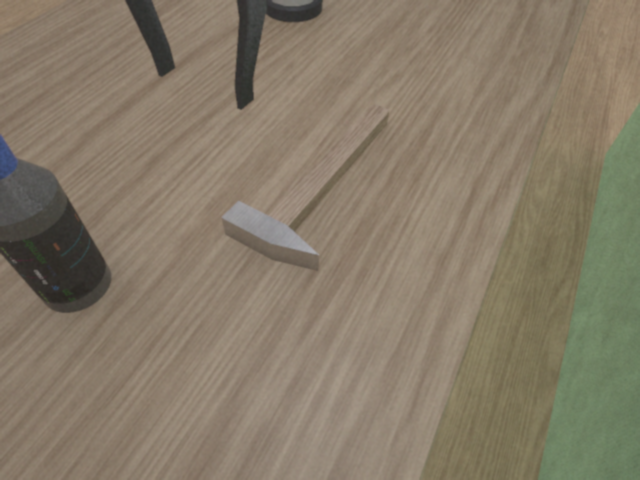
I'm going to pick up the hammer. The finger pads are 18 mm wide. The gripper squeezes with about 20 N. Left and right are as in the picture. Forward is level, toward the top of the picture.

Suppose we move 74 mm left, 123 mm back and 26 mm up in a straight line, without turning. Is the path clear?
Yes
